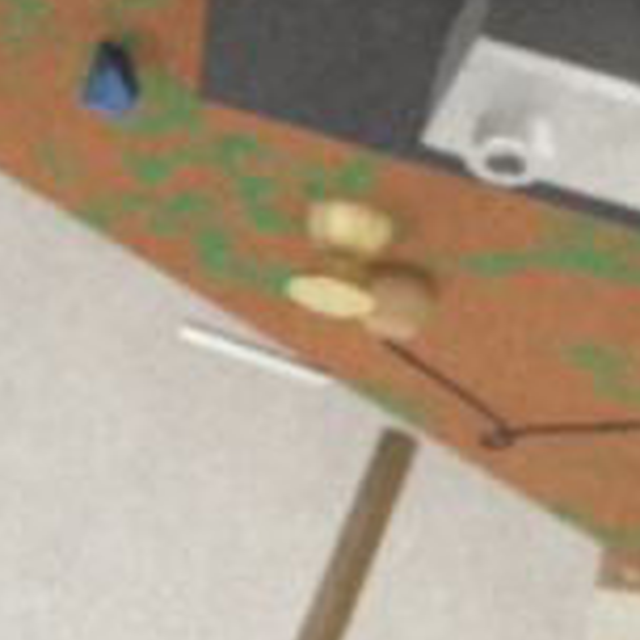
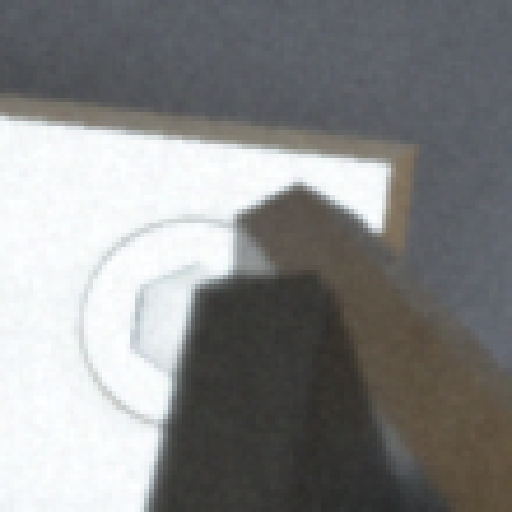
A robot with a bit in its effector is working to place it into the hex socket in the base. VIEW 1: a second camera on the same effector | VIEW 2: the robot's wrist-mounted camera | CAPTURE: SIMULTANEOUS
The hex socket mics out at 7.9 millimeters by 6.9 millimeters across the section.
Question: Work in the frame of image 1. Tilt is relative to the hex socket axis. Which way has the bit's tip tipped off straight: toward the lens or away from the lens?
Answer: Away from the lens, by 14°.
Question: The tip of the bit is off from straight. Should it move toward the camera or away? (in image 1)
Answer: toward
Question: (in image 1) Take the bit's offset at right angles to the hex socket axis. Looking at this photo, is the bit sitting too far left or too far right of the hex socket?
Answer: It's sitting too far left.
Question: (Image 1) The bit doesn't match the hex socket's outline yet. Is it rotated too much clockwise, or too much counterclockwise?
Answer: It's rotated too much counterclockwise.
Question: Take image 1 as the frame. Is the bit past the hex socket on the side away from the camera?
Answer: Yes
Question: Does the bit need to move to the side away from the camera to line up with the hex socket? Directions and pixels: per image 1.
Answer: No
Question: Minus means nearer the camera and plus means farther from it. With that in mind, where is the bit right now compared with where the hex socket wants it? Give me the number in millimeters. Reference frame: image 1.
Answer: +2.7 mm
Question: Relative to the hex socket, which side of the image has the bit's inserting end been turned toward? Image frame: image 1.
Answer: Right
